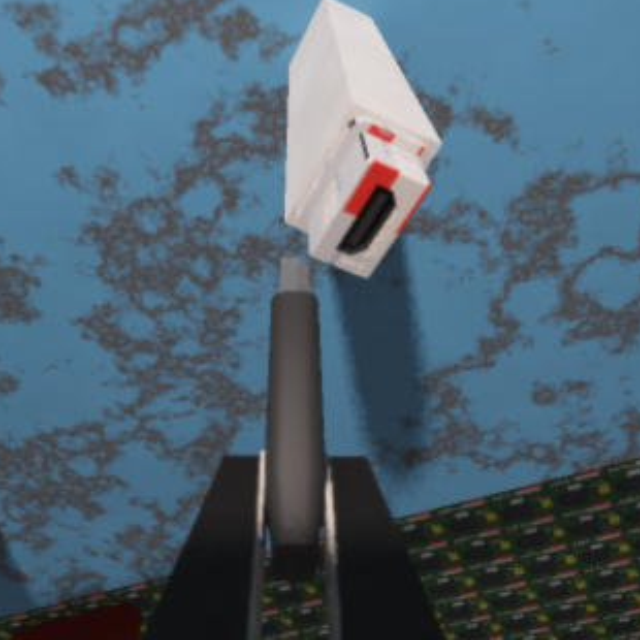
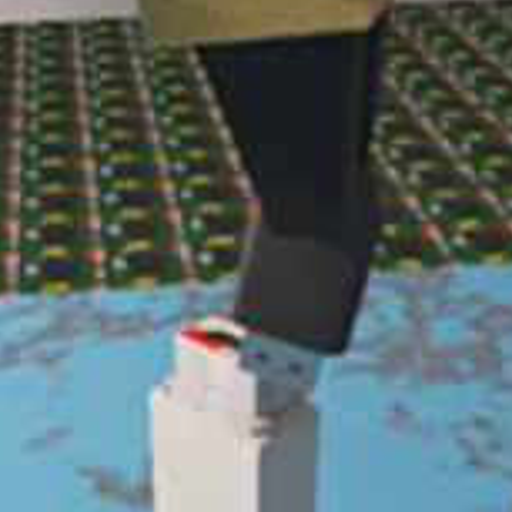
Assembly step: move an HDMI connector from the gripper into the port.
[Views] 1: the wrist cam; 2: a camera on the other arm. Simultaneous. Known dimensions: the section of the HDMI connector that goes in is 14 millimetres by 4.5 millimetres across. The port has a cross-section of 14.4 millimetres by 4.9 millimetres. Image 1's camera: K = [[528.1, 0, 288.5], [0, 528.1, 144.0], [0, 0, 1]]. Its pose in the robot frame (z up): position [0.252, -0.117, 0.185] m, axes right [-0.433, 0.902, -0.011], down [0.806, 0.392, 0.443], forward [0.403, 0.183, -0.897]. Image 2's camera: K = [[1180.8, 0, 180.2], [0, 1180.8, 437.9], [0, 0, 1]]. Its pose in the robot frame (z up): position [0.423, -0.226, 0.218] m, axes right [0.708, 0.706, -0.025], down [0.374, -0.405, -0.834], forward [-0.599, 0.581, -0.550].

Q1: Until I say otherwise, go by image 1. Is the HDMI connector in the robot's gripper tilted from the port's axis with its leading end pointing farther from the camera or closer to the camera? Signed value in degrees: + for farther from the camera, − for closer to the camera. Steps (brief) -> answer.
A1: Leading end at (294, 282)
30 mm back along its center line: (294, 474)
If it were straight, that would be at (294, 449)
The difference has a component of 30.0 px farther from the camera
At about 5.09 px/mm, that's 30.0 / 5.09 = 5.9 mm
Its rear end leans asin(5.9 / 30) = 11° that way, so its leading end points closer to the camera
Final answer: -11

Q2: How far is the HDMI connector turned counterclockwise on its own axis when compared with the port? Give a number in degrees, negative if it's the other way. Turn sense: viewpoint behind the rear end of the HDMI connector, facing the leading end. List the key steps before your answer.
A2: Across its leading end, its midline runs from (281, 282) to (307, 282)
Matched to the port, that would run from (282, 279) to (306, 286)
So it's rolled about 26° counterclockwise
Final answer: 26

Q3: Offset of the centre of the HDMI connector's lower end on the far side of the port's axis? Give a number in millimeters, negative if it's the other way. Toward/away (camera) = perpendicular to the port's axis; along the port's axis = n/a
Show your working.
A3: Image 1: leading end at (294, 282), port at (368, 223)
Image 2: leading end at (277, 376), port at (234, 342)
Let g be the gap along the axis, d the offset away from image 1's camera, and s the offset to the right in image 1
s ≈ -13.4 mm
In image 1 it looks 7.6 mm out along the axis: 0.58 g + 0.81 d + 0.11 s = 7.6
In image 2 it looks -5.9 mm out along the axis: 0.88 g - 0.09 d + 0.47 s = -5.9
Solving: g = 1.5 mm, d = 10.1 mm
Final answer: 10.1

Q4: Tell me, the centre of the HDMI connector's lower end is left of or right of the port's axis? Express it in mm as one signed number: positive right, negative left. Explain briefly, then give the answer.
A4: Leading end at (294, 282), port at (368, 223)
Gap along the axis ≈ 1.5 mm
Pushed straight in, it lands at (294, 277)
Its miss has a component of 78.7 px left
Scale that way ≈ 5.88 px/mm
Offset = 78.7 / 5.88 = 13.4 mm
Final answer: -13.4
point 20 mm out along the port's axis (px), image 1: (387, 310)
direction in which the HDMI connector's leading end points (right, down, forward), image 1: [0.01, -0.61, 0.79]
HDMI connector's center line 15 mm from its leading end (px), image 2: (296, 303)
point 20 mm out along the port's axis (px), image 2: (234, 243)
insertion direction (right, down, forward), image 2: [0.03, 0.83, 0.55]
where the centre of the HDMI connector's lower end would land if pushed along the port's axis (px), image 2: (276, 383)

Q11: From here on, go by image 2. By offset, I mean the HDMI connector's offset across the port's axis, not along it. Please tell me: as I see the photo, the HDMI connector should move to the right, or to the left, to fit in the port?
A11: To the left
